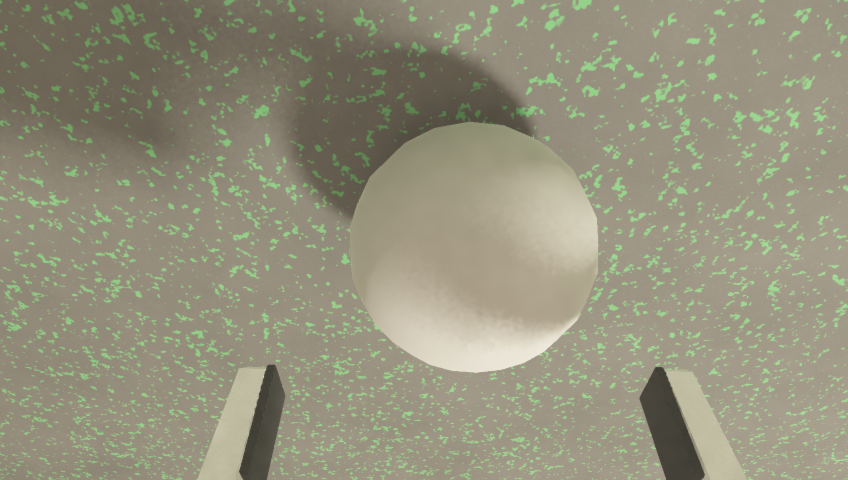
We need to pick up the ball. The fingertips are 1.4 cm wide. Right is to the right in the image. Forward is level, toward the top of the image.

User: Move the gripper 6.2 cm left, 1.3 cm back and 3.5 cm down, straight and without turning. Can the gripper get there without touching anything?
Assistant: No
